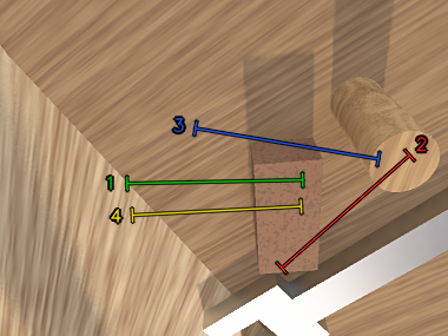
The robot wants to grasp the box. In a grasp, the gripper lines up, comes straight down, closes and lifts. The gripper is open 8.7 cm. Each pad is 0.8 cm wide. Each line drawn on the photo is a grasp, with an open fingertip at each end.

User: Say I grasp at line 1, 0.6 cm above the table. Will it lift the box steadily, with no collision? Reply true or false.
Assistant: false
